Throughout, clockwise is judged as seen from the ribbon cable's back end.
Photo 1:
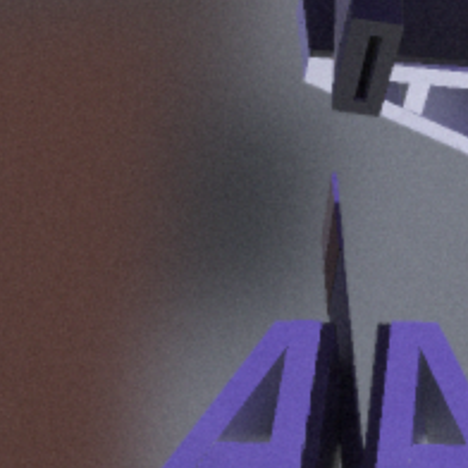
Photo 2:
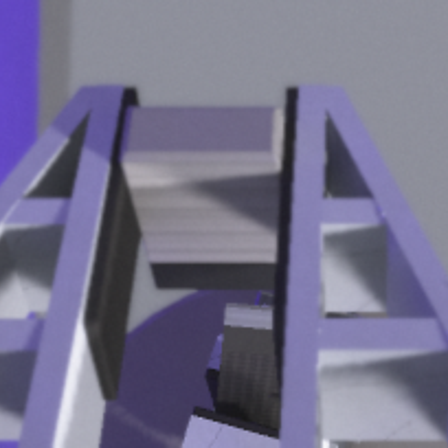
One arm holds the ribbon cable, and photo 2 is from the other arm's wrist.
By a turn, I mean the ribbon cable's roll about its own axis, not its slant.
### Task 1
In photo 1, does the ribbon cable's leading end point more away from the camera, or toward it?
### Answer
away
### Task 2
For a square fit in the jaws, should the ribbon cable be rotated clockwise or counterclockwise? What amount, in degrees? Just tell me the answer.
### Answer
counterclockwise, 11°
